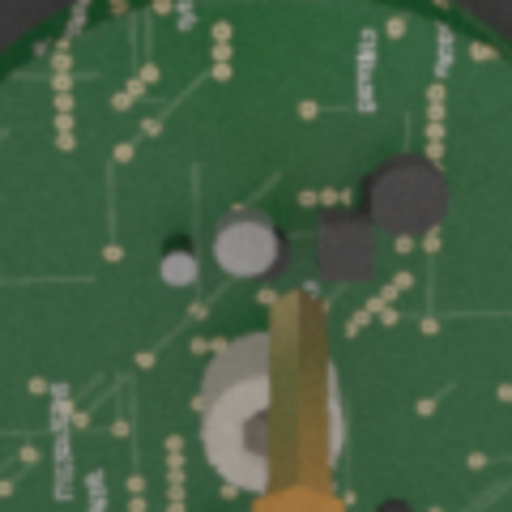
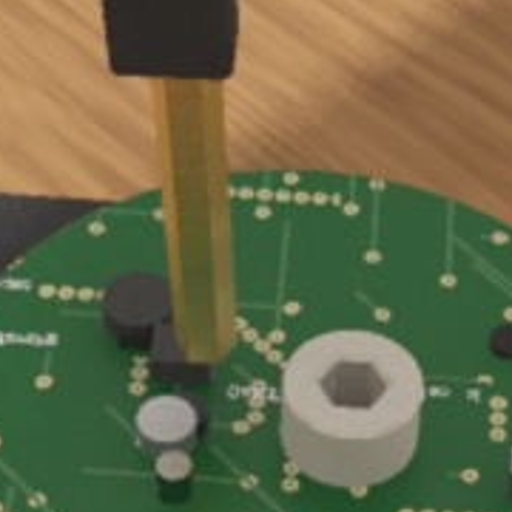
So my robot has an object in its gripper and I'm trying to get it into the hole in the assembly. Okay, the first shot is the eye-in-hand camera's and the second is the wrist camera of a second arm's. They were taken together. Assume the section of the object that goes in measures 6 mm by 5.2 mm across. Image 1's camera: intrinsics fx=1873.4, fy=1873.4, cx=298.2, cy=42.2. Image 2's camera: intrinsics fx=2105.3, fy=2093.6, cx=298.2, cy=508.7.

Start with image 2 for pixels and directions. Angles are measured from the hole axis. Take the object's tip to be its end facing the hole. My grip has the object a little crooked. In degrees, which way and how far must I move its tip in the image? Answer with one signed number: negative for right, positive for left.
2°
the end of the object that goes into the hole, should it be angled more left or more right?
left
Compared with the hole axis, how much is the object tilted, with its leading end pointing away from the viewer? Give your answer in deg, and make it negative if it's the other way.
4
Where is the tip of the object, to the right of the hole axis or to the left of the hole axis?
left
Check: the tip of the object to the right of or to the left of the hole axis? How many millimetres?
left, 14 mm
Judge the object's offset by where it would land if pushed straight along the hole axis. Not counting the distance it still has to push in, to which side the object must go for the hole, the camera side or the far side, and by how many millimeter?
To the camera side, 3 mm.
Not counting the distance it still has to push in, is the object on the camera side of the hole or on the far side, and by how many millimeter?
On the far side, 3 mm.
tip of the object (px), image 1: (298,315)
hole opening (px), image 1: (273,436)
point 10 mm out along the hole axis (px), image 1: (279,499)
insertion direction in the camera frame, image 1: [-0.06, -0.39, 0.92]
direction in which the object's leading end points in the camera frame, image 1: [0.00, -0.35, 0.94]
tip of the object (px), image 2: (206,343)
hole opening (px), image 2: (353,381)
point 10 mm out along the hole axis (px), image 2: (358,313)
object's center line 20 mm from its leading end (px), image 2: (196,209)
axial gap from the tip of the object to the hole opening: 1 mm
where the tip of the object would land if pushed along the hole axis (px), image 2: (206,352)
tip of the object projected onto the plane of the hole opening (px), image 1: (297,307)
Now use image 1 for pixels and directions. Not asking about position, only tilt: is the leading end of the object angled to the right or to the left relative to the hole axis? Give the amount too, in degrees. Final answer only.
right, 3 degrees
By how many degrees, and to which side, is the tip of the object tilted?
3° to the right
